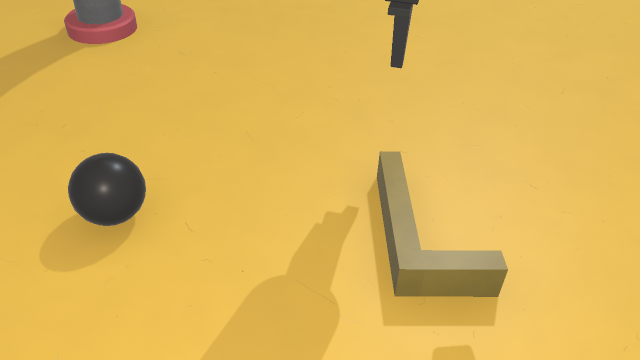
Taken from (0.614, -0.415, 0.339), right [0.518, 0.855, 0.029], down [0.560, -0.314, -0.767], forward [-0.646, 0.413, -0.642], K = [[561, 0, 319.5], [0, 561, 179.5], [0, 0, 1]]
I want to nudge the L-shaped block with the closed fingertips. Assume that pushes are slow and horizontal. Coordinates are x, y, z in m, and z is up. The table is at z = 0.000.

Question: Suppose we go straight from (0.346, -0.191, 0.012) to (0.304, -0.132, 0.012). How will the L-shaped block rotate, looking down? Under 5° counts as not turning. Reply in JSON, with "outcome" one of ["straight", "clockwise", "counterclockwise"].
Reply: {"outcome": "clockwise"}

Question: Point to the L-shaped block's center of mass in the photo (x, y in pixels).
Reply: (415, 232)
